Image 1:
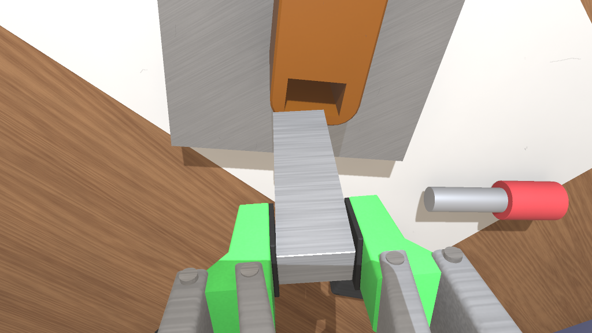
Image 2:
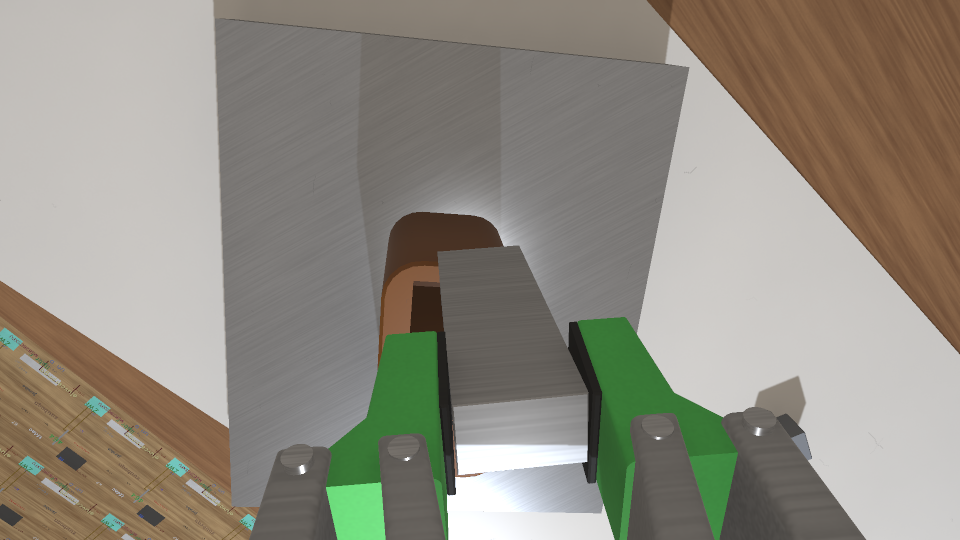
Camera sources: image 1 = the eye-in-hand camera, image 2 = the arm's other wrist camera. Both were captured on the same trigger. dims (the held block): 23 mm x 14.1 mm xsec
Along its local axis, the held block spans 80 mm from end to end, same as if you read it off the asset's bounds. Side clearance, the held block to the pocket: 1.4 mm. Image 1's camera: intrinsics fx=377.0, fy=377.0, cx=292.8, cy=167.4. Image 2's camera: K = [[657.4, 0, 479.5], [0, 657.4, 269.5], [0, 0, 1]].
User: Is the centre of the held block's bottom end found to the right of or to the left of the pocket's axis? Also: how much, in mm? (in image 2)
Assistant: 8.9 mm right

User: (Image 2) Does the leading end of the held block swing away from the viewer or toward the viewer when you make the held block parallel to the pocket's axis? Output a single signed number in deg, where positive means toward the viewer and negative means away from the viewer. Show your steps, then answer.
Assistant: Leading end at [479, 271]
50 mm back along its center line: [500, 352]
If it were straight, that would be at [500, 352]
The difference has a component of 0.0 px away from the viewer
At about 4.16 px/mm, that's 0.0 / 4.16 = 0.0 mm
Its rear end leans asin(0.0 / 50) = 0° that way
Answer: 0

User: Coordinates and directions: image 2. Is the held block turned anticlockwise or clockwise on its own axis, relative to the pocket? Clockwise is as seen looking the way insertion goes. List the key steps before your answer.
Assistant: Across its leading end, its midline runs from [439, 274] to [519, 268]
Matched to the pocket, that would run from [439, 269] to [519, 274]
So it's rolled about 9° anticlockwise
Answer: anticlockwise

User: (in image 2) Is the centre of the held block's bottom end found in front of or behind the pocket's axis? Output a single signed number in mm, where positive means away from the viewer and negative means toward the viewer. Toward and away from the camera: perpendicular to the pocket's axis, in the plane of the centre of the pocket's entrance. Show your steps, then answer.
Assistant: Image 2: leading end at [479, 271], pocket at [455, 310]
Image 1: leading end at [298, 123], pocket at [314, 98]
Let g be the gap along the axis, d the offset away from image 2's camera, and s the offset to the right in image 2
s ≈ 8.9 mm
In image 2 it looks -9.9 mm out along the axis: 0.41 g + 0.91 d - 0.05 s = -9.9
In image 1 it looks 9.9 mm out along the axis: 0.49 g - 0.87 d - 0.05 s = 9.9
Solving: g = 1.5 mm, d = -11.1 mm
Answer: -11.1
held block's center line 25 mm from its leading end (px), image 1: [302, 156]
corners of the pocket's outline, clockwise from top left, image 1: [288, 78], [346, 83], [338, 116], [283, 112]
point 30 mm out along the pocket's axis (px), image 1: [322, 136]
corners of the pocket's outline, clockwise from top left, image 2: [413, 280], [502, 286], [496, 338], [409, 334]
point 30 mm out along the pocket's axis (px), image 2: [462, 358]
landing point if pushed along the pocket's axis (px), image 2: [479, 269]
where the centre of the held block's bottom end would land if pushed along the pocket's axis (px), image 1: [298, 121]
